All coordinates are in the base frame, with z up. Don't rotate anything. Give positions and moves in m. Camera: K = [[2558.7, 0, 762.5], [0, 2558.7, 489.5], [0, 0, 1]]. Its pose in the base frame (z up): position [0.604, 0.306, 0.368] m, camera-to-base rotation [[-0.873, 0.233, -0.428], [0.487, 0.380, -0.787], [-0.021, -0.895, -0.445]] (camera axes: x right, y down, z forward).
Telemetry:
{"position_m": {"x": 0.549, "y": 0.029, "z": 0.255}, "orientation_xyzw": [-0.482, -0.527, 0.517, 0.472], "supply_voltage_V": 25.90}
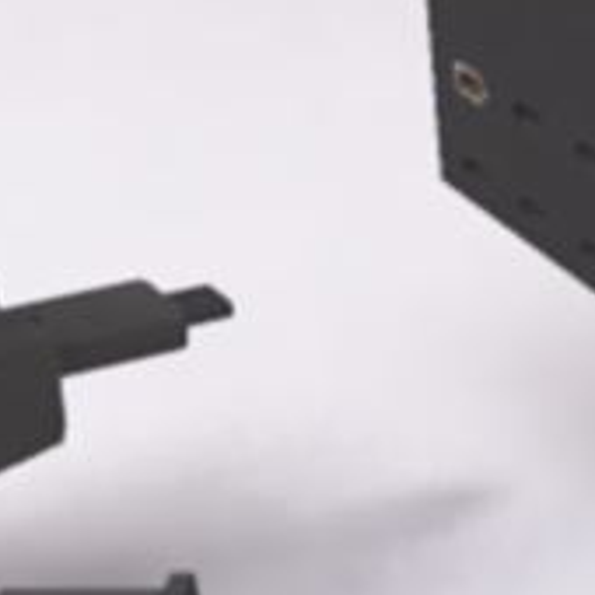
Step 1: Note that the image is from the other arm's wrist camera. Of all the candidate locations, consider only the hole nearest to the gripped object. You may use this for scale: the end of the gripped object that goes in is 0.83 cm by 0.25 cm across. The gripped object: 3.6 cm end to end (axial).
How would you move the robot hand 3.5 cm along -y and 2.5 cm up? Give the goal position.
{"x": 0.549, "y": -0.006, "z": 0.280}
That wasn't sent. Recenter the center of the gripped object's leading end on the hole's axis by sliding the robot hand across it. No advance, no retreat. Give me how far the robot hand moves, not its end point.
{"x": 0.000, "y": 0.000, "z": 0.003}
